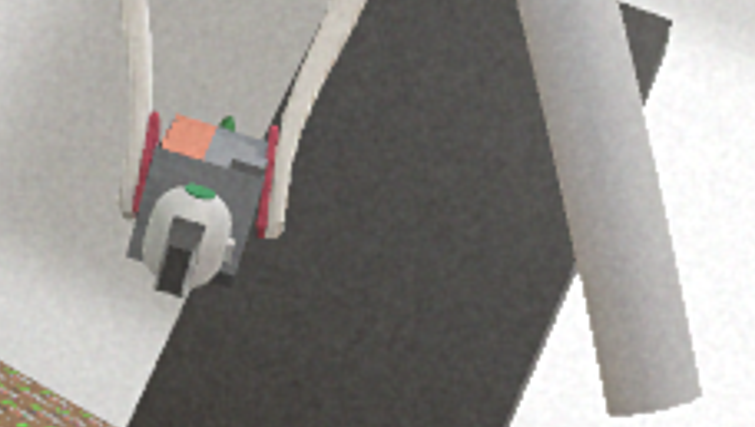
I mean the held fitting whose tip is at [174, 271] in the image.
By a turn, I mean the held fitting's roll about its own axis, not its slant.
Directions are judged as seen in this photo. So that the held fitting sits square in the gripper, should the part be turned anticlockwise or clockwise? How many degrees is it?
10° anticlockwise
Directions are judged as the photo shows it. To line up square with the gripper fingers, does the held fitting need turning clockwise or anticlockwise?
anticlockwise
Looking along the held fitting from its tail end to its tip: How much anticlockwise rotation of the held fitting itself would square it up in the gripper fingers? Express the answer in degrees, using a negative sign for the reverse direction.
-10
